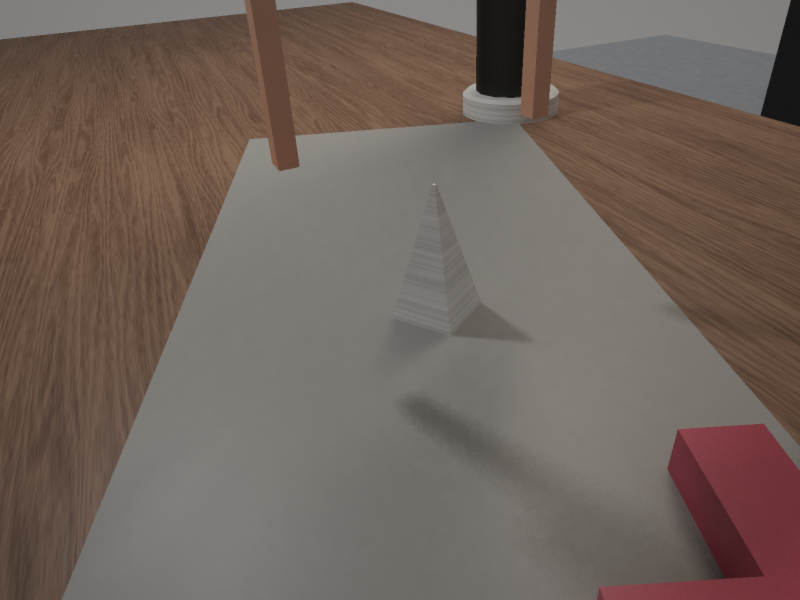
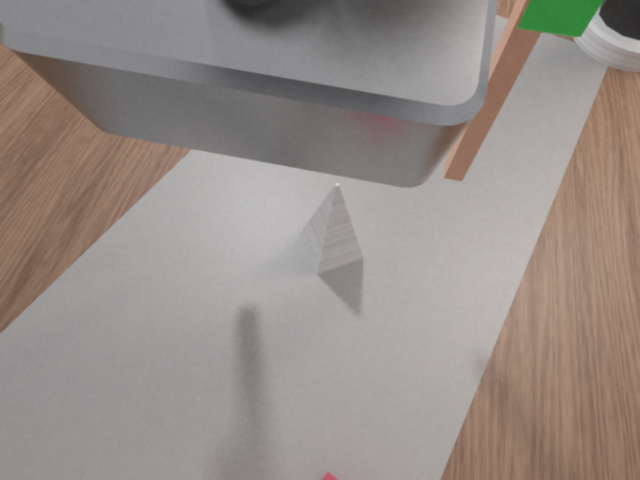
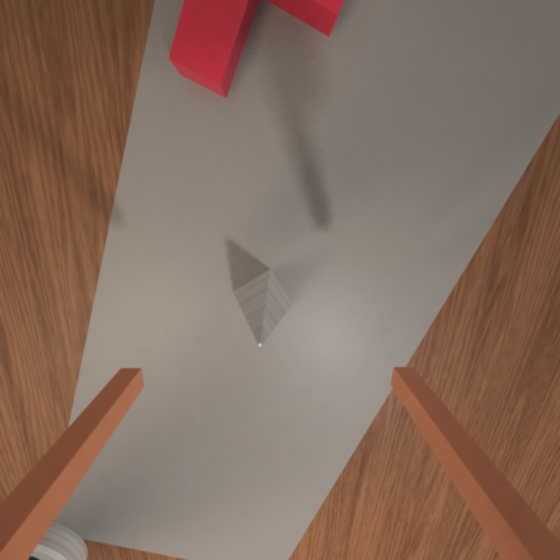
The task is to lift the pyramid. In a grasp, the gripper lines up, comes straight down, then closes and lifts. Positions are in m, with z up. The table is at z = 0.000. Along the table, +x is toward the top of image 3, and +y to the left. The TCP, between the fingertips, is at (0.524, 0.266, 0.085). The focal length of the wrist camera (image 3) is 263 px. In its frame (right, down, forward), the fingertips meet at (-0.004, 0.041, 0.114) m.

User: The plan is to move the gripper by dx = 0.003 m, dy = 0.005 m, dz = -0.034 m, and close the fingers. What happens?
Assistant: It's held firmly, and lifts cleanly.

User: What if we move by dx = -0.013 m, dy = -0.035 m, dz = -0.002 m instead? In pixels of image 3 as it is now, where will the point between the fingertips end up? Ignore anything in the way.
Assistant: (346, 396)

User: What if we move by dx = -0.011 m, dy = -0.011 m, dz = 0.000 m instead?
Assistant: (295, 396)

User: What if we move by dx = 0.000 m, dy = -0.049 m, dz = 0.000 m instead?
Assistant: (380, 373)

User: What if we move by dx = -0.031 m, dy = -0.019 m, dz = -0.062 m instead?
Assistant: (297, 355)
